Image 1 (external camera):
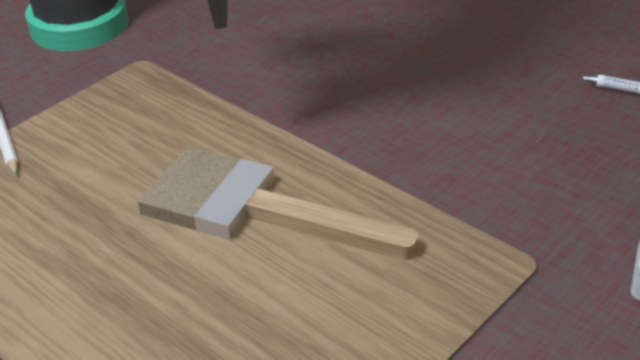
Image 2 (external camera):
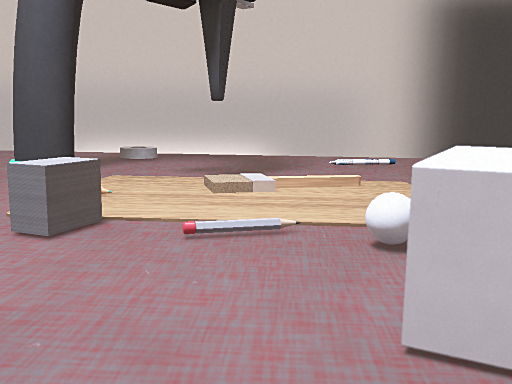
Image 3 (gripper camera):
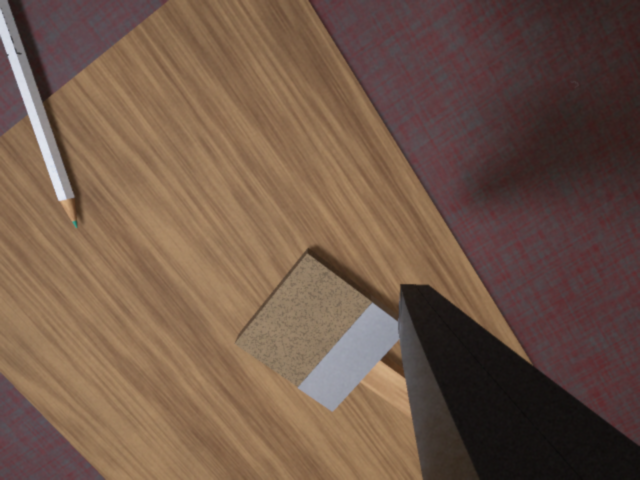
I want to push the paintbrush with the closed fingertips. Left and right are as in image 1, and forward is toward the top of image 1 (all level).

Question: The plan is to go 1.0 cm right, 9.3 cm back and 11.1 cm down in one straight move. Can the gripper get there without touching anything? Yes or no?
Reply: No
